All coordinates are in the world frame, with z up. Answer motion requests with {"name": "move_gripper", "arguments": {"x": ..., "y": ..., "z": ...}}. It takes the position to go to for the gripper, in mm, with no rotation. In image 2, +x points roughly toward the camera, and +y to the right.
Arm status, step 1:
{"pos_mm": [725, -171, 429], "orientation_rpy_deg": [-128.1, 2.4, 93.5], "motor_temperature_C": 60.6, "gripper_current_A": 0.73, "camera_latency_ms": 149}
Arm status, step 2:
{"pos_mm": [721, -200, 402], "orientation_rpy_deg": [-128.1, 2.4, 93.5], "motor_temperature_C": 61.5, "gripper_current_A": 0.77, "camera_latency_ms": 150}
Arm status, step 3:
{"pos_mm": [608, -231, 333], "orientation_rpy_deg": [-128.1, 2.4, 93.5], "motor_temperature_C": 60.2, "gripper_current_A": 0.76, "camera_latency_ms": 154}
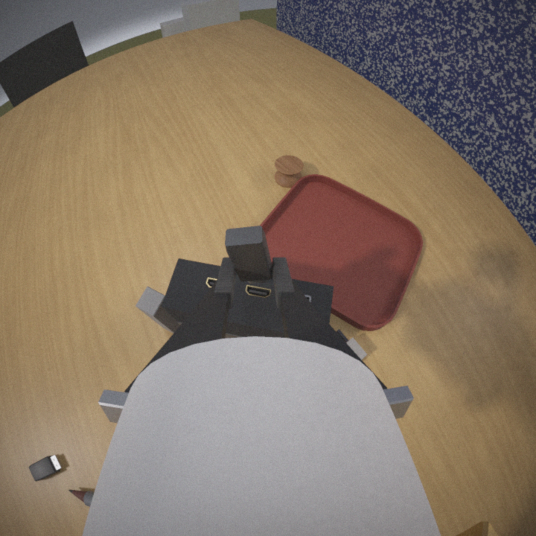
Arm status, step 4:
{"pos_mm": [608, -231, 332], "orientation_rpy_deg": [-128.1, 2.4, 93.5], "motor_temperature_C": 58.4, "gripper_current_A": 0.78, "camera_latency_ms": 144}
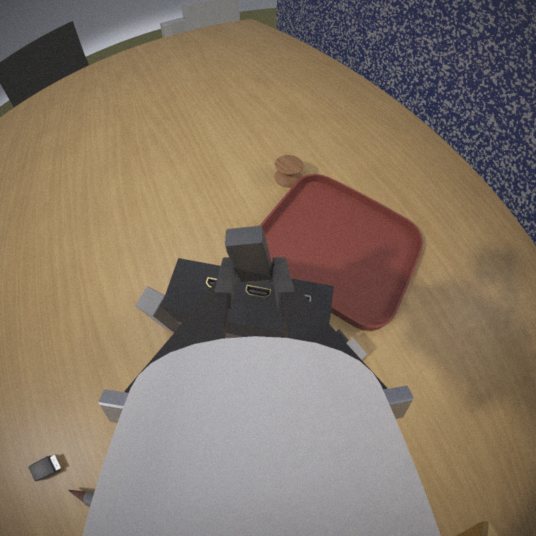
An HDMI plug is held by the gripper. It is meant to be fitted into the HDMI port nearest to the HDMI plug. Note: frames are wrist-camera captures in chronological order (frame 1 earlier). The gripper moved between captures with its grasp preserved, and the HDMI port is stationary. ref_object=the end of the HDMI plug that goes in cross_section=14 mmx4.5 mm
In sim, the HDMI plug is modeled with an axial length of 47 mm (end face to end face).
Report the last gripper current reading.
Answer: 0.78 A
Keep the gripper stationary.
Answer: {"name": "move_gripper", "arguments": {"x": 608, "y": -231, "z": 332}}
